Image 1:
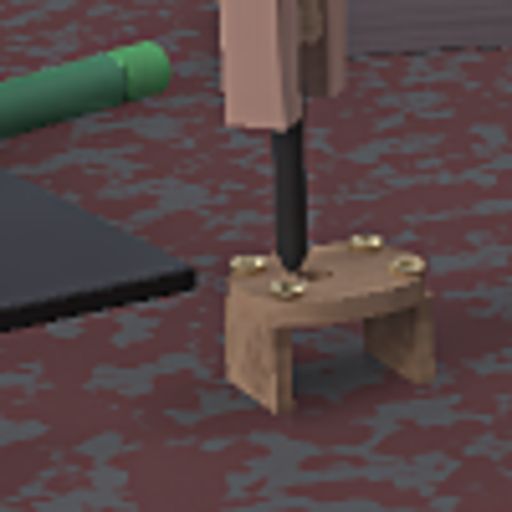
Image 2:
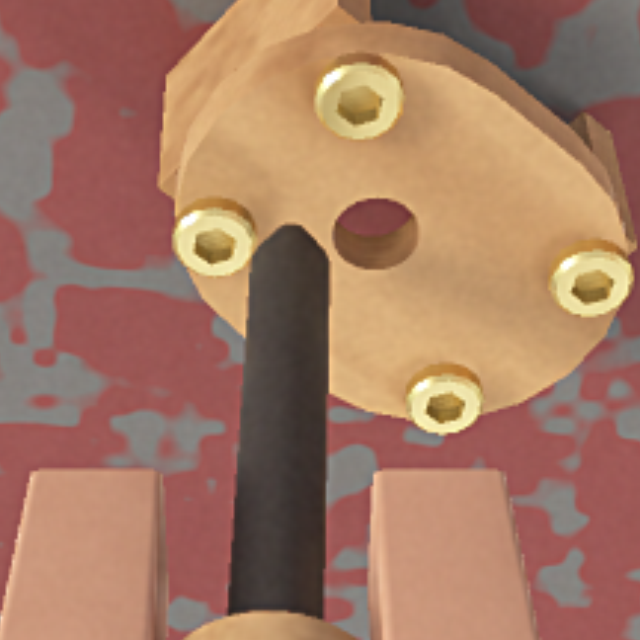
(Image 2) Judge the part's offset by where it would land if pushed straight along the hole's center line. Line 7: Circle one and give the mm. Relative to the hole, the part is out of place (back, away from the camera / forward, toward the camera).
Forward, toward the camera, 1.7 mm

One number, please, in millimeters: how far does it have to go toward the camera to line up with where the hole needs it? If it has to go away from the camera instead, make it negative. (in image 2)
-1.7 mm

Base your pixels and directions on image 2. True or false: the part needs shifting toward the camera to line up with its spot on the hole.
False

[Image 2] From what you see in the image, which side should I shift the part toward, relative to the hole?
The right

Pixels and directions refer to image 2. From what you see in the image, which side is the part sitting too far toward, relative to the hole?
The left

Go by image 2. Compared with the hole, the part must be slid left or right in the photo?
Right

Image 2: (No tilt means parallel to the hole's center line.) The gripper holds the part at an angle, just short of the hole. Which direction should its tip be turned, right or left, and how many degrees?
Left, 2 degrees

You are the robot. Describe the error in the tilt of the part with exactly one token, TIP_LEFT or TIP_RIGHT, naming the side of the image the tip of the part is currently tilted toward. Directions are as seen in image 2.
TIP_RIGHT
